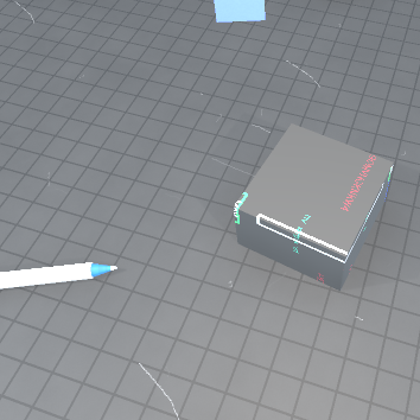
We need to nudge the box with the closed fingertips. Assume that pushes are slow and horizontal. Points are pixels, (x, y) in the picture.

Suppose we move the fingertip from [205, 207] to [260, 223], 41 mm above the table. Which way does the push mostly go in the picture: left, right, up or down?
right

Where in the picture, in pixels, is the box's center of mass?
[314, 203]

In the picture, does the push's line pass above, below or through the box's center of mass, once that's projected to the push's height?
Below it

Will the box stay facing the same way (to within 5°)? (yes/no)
no
